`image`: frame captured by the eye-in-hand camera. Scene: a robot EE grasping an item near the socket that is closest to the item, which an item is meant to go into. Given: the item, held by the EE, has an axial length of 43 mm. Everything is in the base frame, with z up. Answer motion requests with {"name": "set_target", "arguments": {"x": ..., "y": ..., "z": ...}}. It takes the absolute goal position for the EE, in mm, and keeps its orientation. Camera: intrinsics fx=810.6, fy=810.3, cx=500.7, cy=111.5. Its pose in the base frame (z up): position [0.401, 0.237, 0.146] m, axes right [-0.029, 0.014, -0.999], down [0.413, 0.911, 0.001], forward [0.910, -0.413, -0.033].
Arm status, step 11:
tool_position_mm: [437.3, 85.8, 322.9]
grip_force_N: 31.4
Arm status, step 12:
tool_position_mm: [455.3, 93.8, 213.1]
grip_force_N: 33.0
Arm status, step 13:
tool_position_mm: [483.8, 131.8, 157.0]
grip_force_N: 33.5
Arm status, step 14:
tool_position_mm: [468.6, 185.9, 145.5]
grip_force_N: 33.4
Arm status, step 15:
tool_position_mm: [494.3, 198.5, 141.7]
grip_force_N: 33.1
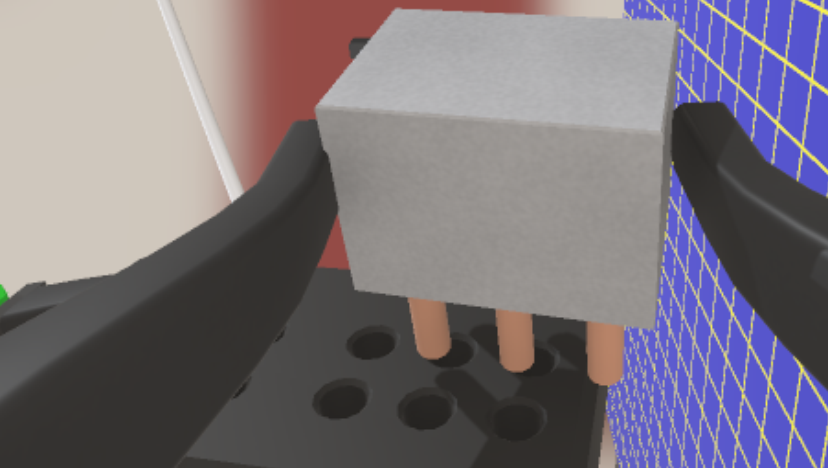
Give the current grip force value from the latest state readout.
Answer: 33.1 N

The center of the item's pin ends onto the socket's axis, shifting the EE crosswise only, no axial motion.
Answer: {"name": "set_target", "arguments": {"x": 491.6, "y": 202.4, "z": 154.2}}

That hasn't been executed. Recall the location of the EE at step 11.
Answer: [437.3, 85.8, 322.9]
